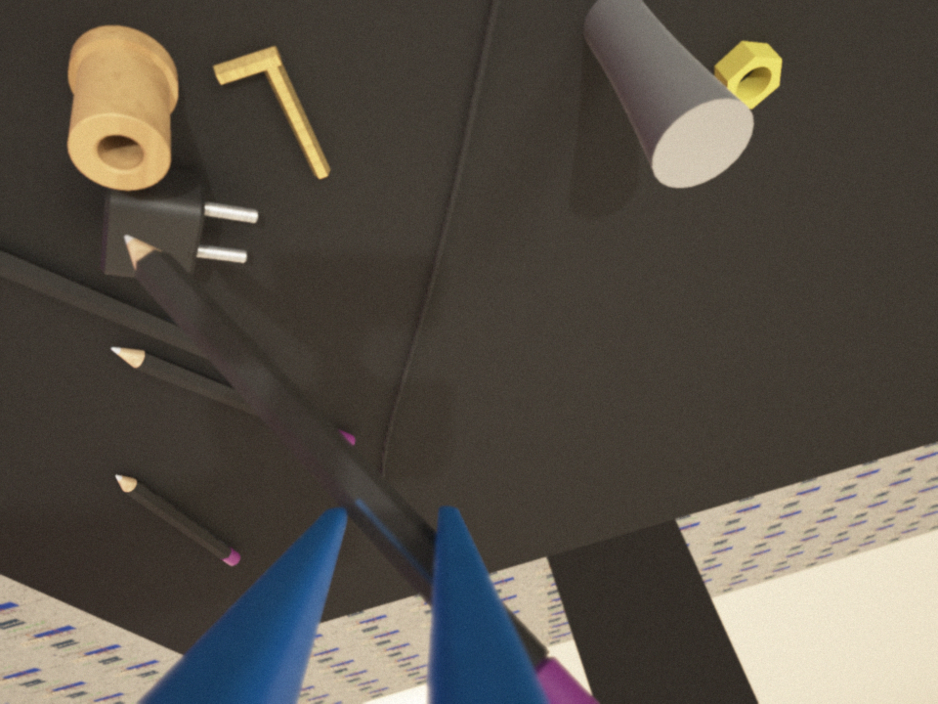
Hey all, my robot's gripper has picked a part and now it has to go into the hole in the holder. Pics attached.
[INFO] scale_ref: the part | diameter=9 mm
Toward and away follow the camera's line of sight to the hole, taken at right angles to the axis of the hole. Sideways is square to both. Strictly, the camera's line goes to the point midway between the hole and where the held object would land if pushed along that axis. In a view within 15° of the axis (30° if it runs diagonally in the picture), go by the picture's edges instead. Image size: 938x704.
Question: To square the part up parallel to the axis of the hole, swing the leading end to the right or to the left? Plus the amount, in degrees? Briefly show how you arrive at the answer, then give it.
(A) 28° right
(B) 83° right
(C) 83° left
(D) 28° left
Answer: Leading end at (126, 236)
50 mm back along its center line: (252, 373)
If it were straight, that would be at (117, 422)
The difference has a component of 130.7 px to the right
At about 5.58 px/mm, that's 130.7 / 5.58 = 23.4 mm
Its rear end leans asin(23.4 / 50) = 28° that way, so its leading end points to the left
Answer: A

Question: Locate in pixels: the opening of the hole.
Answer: (120, 154)

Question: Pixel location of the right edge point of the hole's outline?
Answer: (143, 158)

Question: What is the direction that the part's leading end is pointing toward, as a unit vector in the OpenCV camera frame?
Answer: [-0.69, -0.61, 0.39]

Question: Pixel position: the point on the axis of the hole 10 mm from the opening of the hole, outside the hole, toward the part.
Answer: (119, 180)

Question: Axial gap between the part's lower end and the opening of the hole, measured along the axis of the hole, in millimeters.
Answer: 30.0 mm

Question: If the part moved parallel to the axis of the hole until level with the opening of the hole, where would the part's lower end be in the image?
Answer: (130, 154)
